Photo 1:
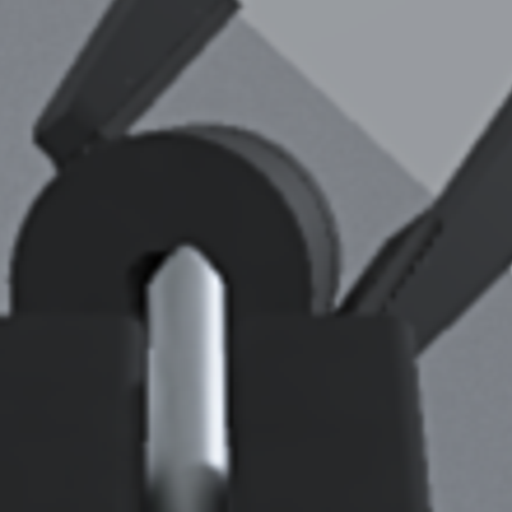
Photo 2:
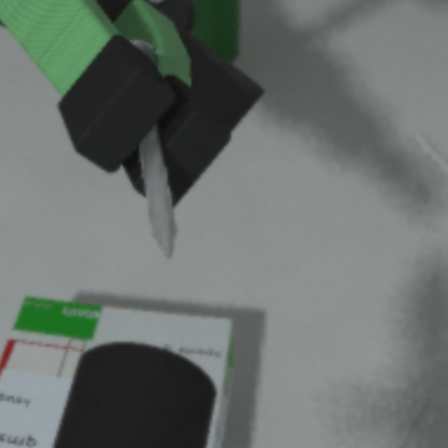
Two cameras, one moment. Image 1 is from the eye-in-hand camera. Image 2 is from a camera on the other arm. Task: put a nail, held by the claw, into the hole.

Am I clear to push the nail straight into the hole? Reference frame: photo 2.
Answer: No. Tilt the nail's tail end 16° right and 14° toward the camera, pivoting on its tip. Shift the nail 1.2 mm right and 4.4 mm away from the camera. Then slide it straight in.
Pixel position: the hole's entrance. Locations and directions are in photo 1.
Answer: (159, 286)
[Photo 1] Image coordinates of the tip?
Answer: (186, 250)
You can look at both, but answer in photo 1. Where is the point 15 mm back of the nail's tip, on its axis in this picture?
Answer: (186, 371)
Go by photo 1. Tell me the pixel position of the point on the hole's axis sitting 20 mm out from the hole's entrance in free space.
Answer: (116, 310)
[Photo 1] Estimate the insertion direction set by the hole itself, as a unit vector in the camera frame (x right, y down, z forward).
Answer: [0.10, 0.13, 0.99]
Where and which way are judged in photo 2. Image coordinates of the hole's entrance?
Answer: (147, 379)
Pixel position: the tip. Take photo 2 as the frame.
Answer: (169, 257)
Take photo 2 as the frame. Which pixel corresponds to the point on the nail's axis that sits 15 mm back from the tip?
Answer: (157, 191)
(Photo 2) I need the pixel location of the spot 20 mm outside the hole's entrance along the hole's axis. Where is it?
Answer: (176, 261)
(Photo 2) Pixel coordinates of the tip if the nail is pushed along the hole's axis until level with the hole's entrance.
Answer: (142, 360)
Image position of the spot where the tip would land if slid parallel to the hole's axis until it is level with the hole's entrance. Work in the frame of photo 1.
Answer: (216, 234)
